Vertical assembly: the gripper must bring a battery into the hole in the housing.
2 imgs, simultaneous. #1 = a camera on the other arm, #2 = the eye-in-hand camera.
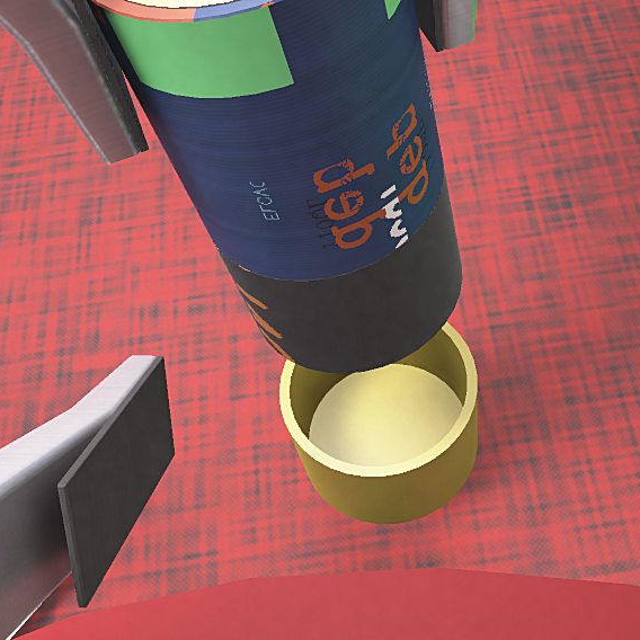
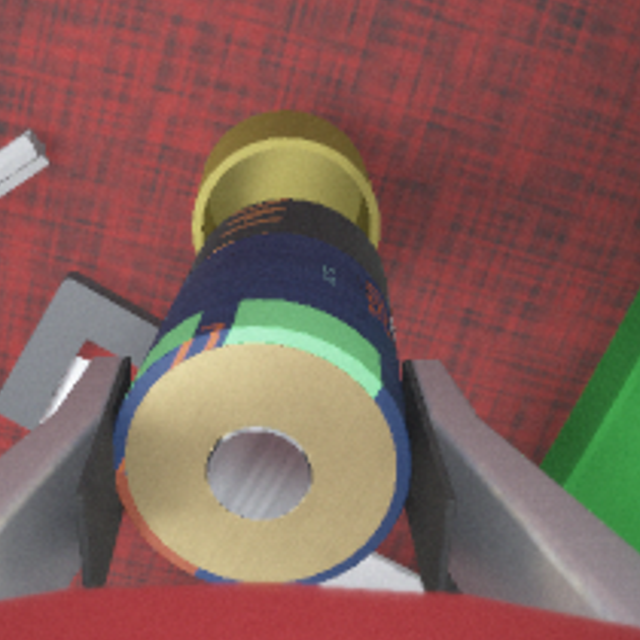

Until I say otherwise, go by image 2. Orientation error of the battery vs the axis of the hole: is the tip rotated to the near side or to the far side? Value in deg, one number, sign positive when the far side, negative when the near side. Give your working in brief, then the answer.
Tip at (288, 294)
50 mm back along its center line: (266, 426)
If it were straight, that would be at (293, 458)
The difference has a component of 31.5 px to the near side
At about 7.1 px/mm, that's 31.5 / 7.1 = 4.4 mm
Its tail end leans asin(4.4 / 50) = 5° that way, so its tip points to the far side
So: 5
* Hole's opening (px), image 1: (378, 383)
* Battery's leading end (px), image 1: (357, 284)
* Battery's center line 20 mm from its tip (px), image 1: (326, 196)
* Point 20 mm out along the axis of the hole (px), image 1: (366, 327)
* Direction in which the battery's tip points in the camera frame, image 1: [0.15, 0.55, 0.82]
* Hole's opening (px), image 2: (286, 229)
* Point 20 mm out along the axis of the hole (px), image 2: (287, 266)
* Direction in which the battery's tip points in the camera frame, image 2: [0.09, -0.35, 0.93]
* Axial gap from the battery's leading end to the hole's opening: 32.8 mm
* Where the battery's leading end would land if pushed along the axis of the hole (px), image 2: (286, 229)
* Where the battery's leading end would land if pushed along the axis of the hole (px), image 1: (377, 383)
